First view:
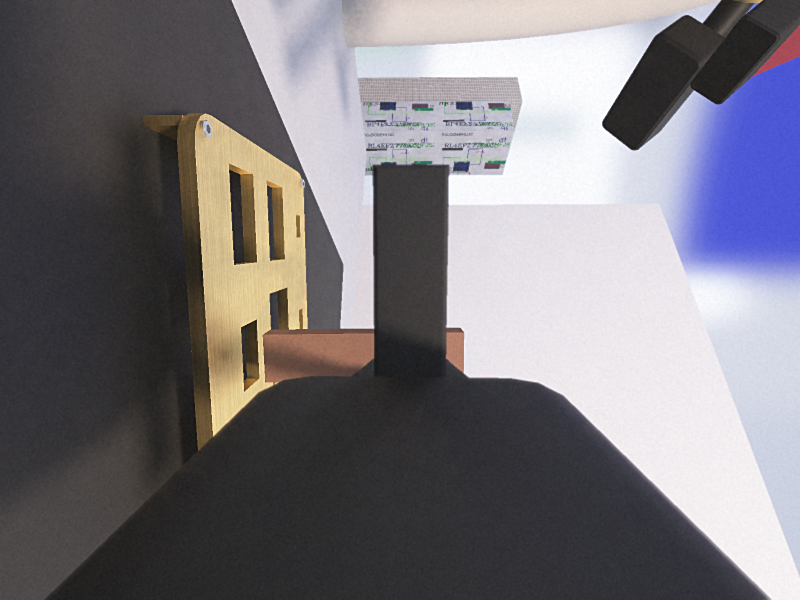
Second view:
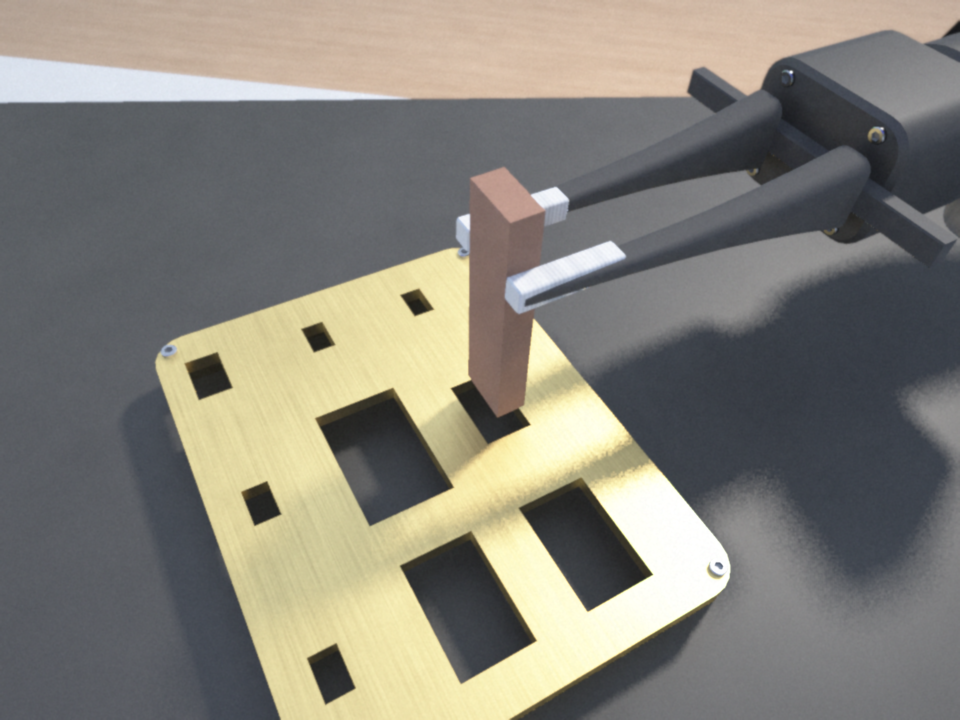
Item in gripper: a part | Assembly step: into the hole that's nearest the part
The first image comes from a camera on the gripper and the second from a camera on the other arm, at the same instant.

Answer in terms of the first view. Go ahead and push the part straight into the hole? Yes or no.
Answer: Yes. It's lined up and straight, so guide it straight in.
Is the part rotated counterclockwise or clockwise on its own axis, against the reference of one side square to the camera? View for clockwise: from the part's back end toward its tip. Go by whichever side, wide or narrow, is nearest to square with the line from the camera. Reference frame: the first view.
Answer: Counterclockwise
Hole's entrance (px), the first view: [250, 354]
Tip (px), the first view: [267, 355]
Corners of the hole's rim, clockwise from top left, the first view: [240, 327], [256, 319], [259, 378], [244, 391]
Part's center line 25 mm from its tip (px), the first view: [333, 354]
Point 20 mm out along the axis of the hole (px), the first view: [302, 354]
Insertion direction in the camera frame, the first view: [-1.00, 0.00, 0.02]
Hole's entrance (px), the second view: [490, 406]
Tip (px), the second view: [495, 390]
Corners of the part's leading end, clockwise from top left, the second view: [468, 375], [494, 364], [524, 405], [497, 417]
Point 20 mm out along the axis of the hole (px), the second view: [493, 364]
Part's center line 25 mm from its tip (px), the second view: [498, 336]
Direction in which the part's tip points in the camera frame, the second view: [-0.02, 0.64, 0.77]
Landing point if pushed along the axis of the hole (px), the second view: [494, 404]
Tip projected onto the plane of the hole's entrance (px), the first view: [249, 355]
